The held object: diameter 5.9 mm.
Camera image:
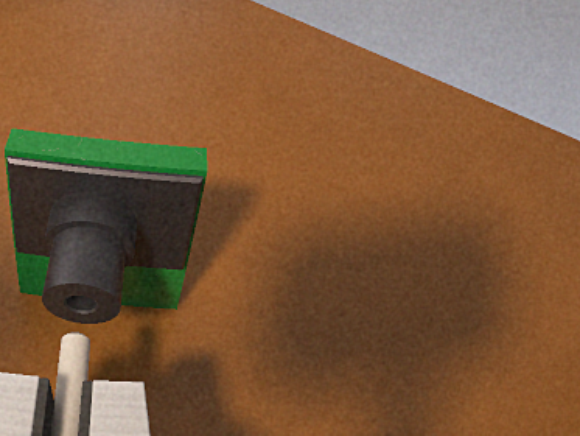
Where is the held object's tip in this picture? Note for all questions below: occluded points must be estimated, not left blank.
[76, 337]
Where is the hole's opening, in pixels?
[81, 304]
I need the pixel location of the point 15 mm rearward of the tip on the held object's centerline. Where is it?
[70, 399]
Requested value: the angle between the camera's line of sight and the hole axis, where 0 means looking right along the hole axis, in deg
58.8°
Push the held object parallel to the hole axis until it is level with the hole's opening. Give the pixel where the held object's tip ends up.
[80, 307]
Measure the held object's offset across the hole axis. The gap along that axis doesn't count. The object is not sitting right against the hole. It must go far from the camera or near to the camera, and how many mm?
Near to the camera, by 1.1 mm.
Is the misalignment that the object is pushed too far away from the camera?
Yes
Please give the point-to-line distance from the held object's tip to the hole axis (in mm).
1.1 mm
